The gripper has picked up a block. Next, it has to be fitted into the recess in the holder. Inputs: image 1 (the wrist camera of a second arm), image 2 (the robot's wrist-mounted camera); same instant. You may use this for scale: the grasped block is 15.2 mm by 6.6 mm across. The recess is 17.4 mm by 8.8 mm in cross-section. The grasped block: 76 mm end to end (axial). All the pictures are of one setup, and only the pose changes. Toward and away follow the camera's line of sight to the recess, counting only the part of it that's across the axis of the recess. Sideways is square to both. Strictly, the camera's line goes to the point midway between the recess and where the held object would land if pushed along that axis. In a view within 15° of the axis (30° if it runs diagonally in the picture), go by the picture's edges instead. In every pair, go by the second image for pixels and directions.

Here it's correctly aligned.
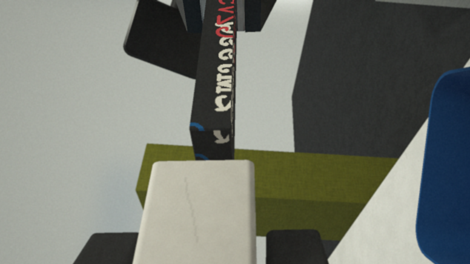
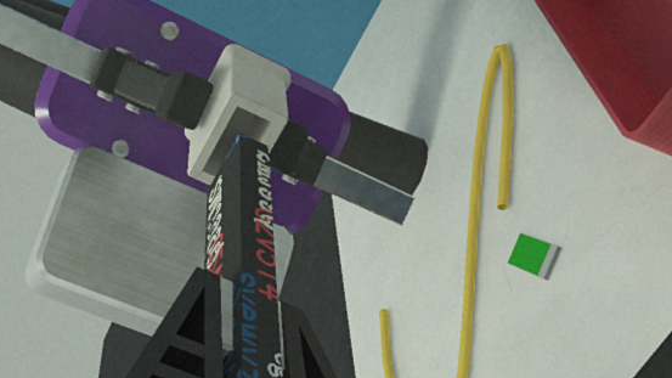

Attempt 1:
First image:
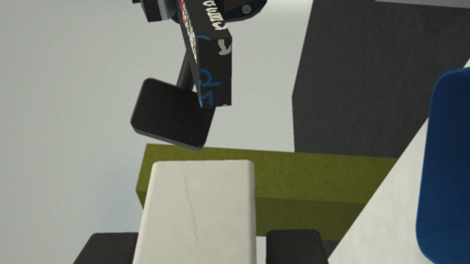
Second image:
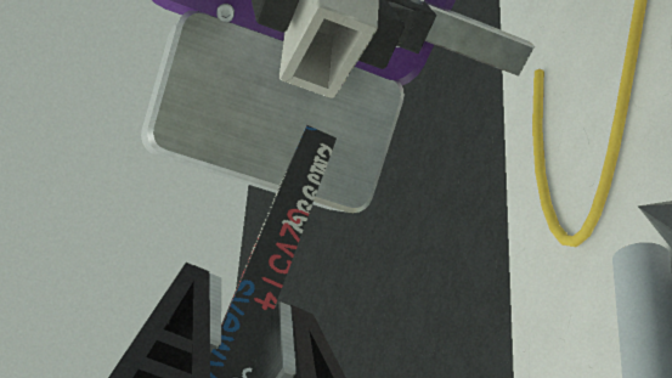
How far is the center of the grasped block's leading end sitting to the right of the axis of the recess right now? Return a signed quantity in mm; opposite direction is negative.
-2

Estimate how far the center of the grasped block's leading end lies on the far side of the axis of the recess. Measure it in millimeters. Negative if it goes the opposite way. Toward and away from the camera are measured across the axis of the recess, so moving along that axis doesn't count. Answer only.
4

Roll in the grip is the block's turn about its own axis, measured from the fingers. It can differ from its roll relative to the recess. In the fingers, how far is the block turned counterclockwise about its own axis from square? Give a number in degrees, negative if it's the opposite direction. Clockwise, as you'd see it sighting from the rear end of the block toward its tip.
9

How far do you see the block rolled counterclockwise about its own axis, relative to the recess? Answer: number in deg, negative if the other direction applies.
4

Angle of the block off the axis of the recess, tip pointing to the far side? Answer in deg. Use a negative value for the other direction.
13

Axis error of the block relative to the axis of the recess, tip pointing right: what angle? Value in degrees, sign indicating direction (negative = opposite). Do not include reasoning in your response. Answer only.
9

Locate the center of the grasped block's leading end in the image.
[308, 159]

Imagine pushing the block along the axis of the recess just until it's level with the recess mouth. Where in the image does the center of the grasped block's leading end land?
[317, 68]

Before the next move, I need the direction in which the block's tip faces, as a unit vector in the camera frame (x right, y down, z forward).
[0.28, -0.66, 0.70]

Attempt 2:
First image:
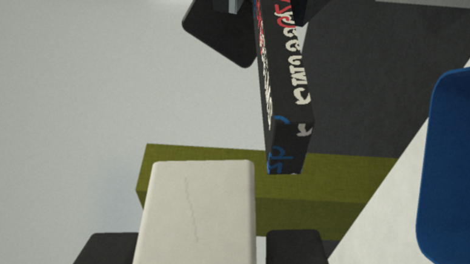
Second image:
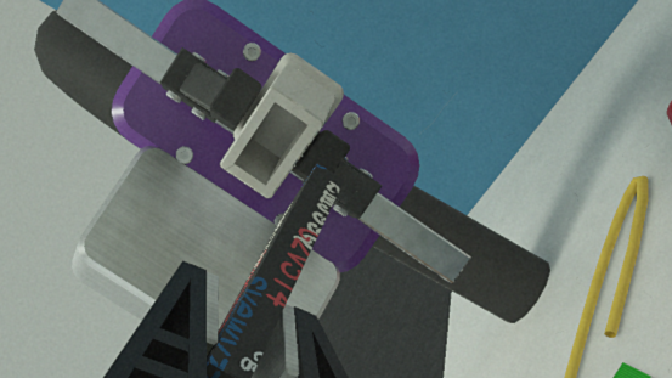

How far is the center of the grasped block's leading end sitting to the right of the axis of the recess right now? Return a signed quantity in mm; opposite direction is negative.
13

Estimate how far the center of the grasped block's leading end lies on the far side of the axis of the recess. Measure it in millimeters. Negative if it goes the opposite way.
2

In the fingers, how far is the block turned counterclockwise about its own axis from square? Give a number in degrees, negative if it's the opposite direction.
0

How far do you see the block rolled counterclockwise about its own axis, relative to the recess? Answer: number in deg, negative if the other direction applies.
3

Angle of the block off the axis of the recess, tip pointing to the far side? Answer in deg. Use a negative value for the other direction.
-2

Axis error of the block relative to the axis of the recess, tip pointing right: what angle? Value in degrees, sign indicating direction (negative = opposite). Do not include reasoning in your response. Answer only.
2

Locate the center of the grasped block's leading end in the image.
[312, 198]

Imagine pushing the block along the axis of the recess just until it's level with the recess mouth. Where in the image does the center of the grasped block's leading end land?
[320, 180]

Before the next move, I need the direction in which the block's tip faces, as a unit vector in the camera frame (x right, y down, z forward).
[0.29, -0.52, 0.81]

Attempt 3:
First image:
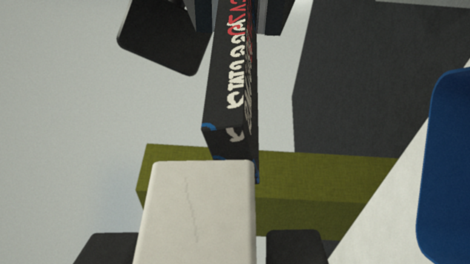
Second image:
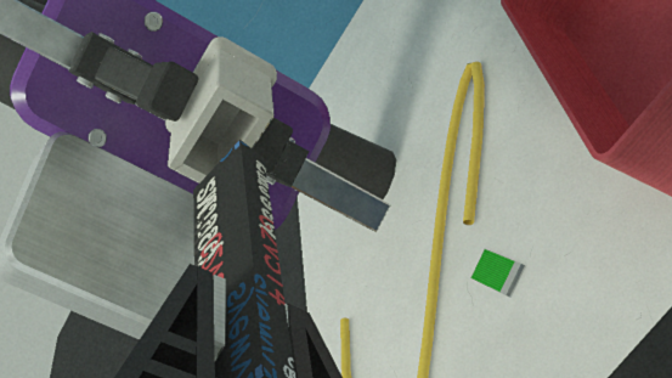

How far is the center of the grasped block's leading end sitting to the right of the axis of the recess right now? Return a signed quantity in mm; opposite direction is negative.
2

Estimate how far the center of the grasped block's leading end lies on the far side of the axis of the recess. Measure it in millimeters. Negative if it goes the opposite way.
4

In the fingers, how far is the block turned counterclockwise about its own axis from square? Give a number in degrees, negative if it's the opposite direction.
-14

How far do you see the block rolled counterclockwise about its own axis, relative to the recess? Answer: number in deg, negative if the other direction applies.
-10

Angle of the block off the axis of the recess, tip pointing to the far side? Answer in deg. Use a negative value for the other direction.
1

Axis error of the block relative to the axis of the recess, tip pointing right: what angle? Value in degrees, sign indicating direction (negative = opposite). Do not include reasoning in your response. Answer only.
-2

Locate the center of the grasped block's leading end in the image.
[228, 173]

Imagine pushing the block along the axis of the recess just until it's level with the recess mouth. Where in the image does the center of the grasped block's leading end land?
[228, 157]

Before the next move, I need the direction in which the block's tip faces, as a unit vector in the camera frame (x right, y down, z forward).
[-0.03, -0.60, 0.80]
